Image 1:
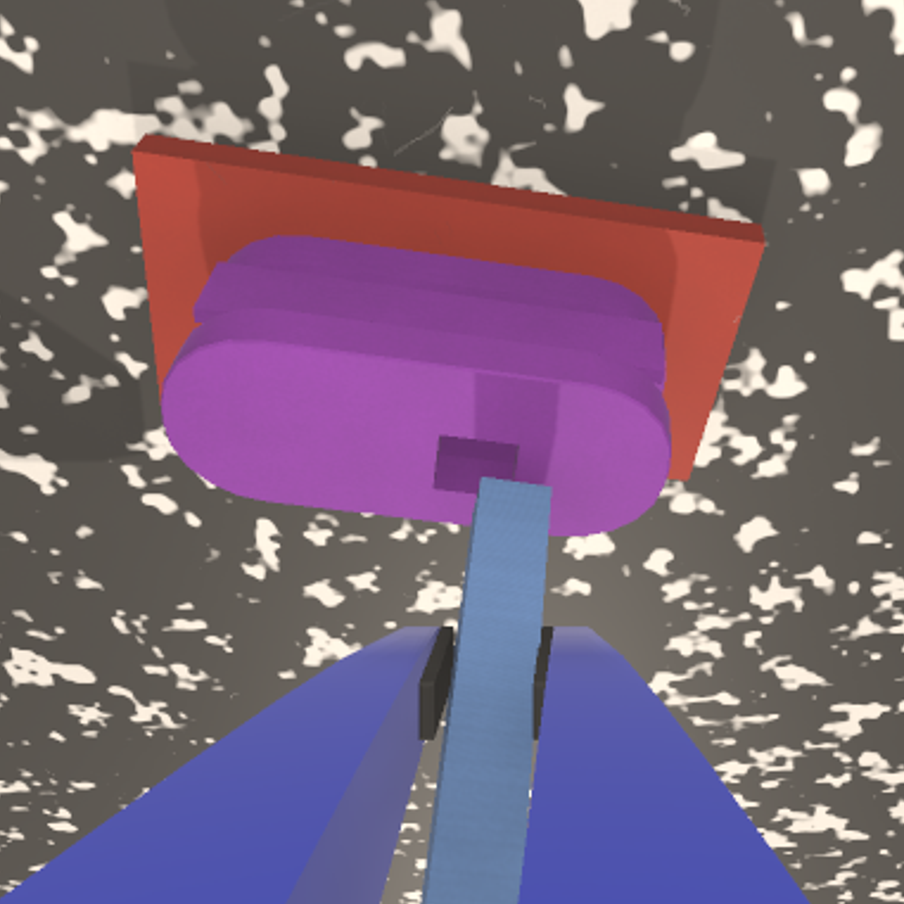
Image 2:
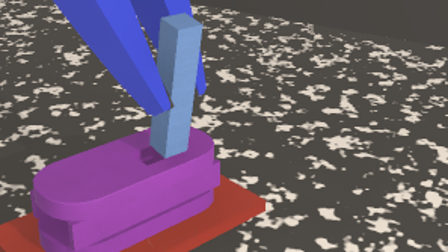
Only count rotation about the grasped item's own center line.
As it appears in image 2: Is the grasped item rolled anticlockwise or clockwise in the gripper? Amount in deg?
12 degrees clockwise

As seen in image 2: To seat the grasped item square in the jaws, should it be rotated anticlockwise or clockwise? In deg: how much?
12 degrees anticlockwise

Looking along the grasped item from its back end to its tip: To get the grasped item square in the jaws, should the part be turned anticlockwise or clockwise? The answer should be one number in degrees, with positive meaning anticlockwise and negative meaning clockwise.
12
